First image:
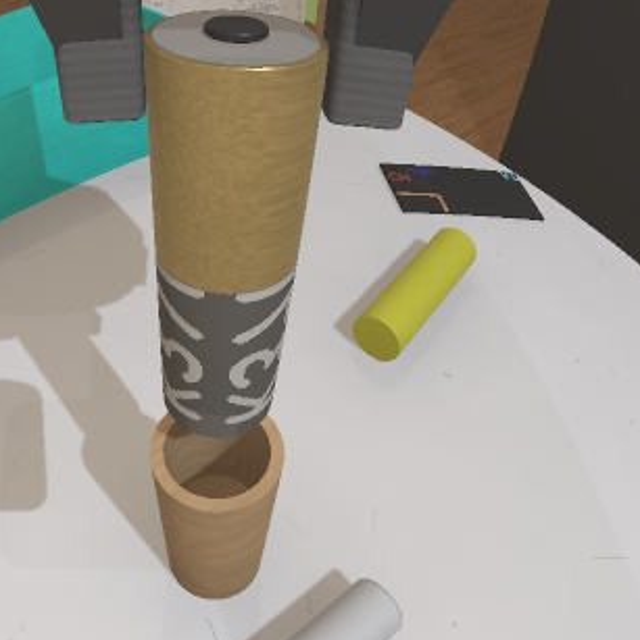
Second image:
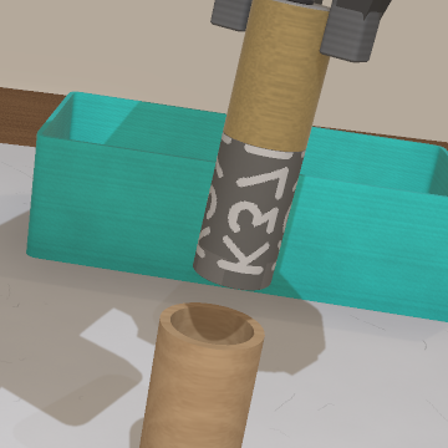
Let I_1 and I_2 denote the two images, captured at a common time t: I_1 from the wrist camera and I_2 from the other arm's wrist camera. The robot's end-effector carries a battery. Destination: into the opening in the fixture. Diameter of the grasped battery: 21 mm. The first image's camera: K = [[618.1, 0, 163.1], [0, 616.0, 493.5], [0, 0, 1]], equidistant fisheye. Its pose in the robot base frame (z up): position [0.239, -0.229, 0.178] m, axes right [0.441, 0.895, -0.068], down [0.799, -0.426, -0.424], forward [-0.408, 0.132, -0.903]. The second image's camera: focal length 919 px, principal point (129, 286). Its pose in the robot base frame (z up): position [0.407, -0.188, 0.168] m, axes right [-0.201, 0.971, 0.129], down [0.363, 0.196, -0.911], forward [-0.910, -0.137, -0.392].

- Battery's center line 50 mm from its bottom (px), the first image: (230, 171)
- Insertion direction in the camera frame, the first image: [0.07, 0.42, 0.90]
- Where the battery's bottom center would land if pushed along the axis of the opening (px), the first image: (217, 429)
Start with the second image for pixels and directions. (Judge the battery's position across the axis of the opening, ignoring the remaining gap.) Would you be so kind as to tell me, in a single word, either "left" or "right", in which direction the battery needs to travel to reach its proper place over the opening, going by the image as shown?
left
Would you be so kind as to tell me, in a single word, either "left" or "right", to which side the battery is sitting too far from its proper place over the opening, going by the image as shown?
right
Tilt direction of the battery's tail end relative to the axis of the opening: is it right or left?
Right
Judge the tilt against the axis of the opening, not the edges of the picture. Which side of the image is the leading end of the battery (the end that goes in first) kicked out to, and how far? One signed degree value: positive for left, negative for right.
3°
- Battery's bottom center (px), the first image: (217, 393)
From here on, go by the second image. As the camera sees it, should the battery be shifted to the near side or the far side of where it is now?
the near side
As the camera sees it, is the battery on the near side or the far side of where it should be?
the far side
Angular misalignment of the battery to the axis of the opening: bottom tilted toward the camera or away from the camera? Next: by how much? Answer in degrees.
Toward, 1 degree
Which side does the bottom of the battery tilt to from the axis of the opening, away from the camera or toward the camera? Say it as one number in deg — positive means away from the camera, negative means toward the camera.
-1
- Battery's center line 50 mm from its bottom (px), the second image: (277, 86)
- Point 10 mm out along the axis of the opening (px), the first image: (217, 424)
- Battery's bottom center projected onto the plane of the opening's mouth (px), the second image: (222, 320)
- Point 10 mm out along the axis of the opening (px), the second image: (218, 290)
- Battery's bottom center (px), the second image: (231, 274)
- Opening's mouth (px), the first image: (217, 449)
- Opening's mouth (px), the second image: (212, 325)
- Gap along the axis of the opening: 14 mm
